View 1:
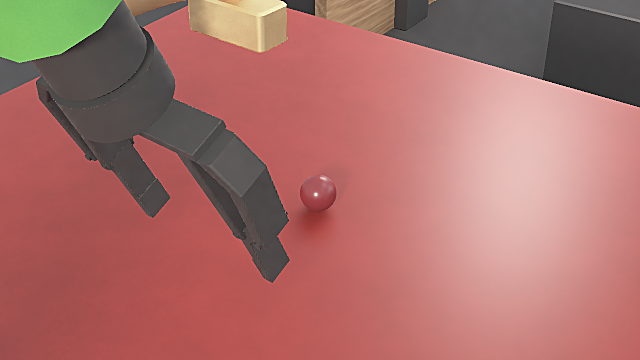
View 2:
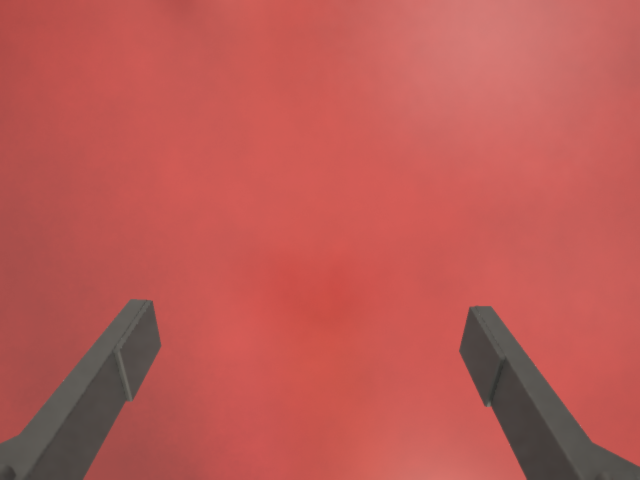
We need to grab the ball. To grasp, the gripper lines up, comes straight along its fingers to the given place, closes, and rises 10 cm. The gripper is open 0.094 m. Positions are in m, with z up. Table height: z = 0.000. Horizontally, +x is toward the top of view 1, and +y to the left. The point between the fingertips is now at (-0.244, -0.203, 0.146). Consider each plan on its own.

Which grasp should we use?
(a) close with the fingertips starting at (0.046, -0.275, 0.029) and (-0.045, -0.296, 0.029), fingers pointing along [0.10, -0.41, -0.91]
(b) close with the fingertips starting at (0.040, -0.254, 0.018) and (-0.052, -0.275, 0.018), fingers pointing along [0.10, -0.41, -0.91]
(b)

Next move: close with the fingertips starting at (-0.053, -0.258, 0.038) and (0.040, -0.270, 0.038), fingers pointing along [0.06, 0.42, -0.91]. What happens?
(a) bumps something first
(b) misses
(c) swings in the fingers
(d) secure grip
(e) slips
b

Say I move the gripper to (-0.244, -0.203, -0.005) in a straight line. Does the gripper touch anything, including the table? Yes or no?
Yes

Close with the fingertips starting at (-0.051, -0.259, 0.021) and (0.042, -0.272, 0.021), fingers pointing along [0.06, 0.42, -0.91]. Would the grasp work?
Yes

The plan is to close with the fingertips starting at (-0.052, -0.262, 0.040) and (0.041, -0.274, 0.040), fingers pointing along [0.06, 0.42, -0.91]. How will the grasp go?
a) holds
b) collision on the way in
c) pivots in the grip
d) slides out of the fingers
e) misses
e
